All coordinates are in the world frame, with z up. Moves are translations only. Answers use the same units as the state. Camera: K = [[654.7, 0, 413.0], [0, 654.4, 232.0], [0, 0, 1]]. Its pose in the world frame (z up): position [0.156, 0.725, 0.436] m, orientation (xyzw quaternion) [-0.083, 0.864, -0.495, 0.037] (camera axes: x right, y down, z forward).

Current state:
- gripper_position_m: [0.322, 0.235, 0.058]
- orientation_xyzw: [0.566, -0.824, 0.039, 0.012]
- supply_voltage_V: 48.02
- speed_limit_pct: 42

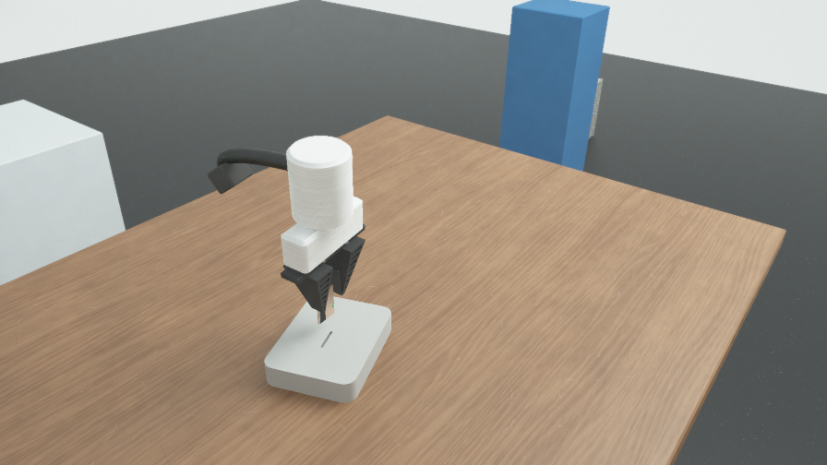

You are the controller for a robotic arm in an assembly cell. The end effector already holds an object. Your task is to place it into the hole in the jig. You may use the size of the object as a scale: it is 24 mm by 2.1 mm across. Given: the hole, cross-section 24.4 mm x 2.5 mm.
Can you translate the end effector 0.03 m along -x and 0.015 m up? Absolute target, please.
[0.292, 0.235, 0.073]
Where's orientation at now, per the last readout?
[0.566, -0.824, 0.039, 0.012]
